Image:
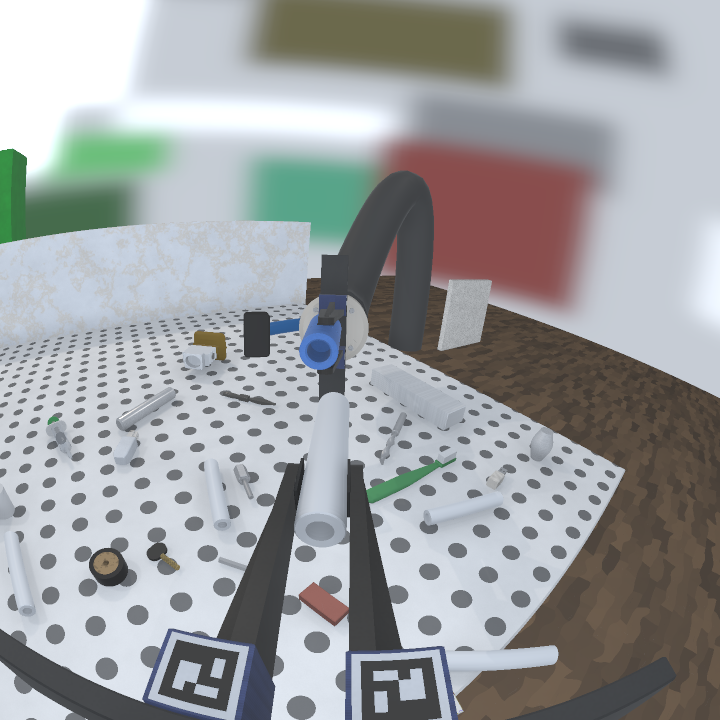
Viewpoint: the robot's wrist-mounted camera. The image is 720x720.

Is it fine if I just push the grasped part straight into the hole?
No. Swing the grasped part's rear end 4 degrees further from the camera, pivoting on its tip. Move the grasped part 14 mm to the left and 1 mm nearer to the camera. Then slide it straight in.
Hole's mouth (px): [318, 352]
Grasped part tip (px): [333, 406]
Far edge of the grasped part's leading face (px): [331, 419]
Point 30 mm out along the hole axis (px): [313, 371]
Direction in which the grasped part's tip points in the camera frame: [-0.02, -0.31, 0.95]
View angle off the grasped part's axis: 26 degrees
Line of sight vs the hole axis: 22 degrees
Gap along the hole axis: 62 mm
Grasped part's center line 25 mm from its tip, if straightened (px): [330, 436]
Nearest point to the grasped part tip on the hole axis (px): [305, 399]
